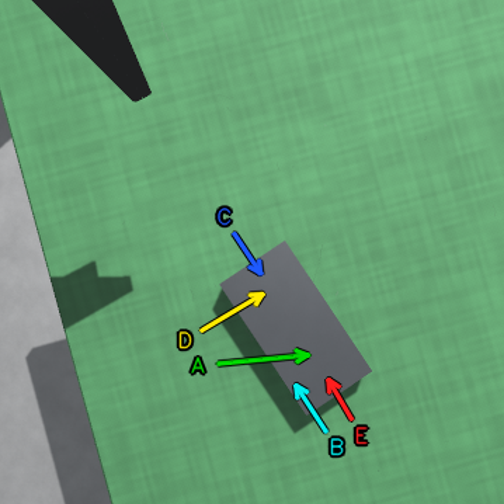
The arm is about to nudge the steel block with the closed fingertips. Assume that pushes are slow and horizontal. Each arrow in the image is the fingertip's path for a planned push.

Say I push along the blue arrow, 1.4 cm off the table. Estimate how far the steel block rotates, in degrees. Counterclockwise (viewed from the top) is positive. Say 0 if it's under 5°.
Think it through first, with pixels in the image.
The push goes from [234, 233] to [260, 273].
In the image, it goes mostly down.
The center of mass is at [295, 325].
The push's line passes through the center of mass.
Pushing down, through the center of mass, slides it with almost no turn.
Answer: 0
